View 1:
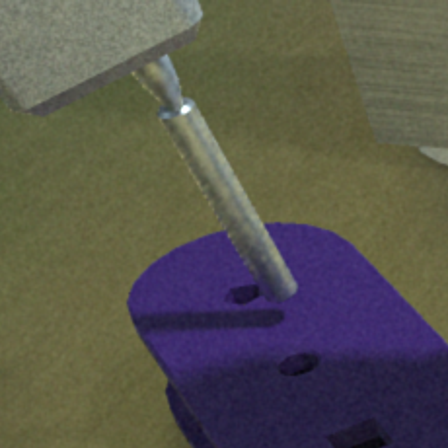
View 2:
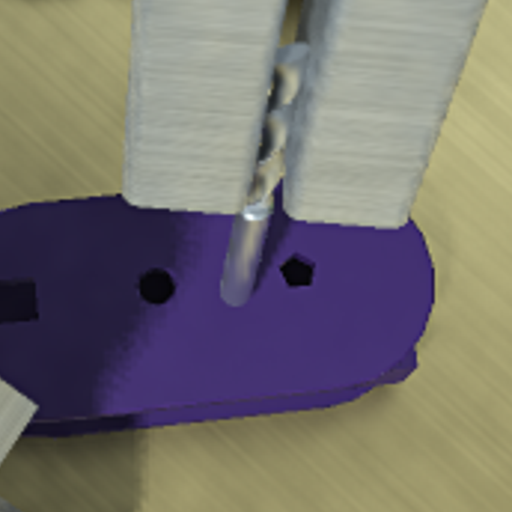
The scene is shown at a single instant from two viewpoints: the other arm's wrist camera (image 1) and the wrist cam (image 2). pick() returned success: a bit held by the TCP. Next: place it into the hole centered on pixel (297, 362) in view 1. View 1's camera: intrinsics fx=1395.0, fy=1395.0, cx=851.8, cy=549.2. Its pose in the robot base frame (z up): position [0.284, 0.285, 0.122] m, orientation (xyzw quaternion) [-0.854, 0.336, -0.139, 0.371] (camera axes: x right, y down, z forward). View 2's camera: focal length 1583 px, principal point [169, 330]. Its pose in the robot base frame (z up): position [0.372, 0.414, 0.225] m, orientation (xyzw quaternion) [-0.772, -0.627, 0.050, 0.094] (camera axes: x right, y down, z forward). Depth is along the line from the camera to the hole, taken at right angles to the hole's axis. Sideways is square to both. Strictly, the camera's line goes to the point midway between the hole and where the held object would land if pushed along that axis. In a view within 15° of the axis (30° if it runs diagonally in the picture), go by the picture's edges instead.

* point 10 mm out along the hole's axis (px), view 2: [159, 266]
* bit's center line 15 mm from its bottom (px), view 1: [222, 189]
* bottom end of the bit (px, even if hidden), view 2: [235, 292]
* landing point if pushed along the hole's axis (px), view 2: [233, 298]
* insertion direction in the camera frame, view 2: [-0.04, 0.21, 0.98]
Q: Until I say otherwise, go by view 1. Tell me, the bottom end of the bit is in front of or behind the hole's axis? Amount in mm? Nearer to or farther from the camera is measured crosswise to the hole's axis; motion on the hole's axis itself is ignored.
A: behind, 10 mm
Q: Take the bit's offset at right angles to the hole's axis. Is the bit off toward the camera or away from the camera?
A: away from the camera
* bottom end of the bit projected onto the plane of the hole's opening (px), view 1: [290, 318]
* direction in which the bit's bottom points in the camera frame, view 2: [-0.05, 0.37, 0.93]
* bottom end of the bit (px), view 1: [282, 294]
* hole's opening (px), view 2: [156, 285]
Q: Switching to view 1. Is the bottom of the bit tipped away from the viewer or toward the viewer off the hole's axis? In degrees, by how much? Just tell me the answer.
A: 0 deg
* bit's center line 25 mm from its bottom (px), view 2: [255, 205]
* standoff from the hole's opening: 3 mm
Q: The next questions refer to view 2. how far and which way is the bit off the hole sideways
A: 10 mm right
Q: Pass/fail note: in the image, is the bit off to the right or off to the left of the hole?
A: Off to the right
